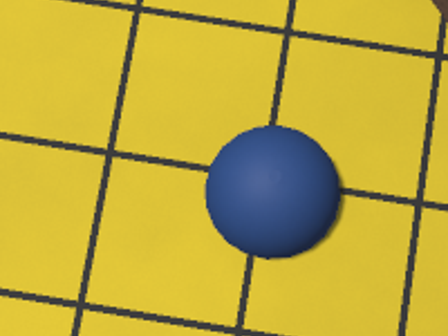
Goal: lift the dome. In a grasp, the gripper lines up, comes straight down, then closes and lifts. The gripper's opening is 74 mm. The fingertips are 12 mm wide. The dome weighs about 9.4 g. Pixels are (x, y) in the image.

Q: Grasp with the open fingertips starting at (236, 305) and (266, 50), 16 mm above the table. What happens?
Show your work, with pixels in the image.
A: Way in: clear.
The fingers overlap it by 4 mm from their tips.
They meet a corner or a slope.
That's too steep for friction to hold.
Answer: It slips out of the fingers as they lift.
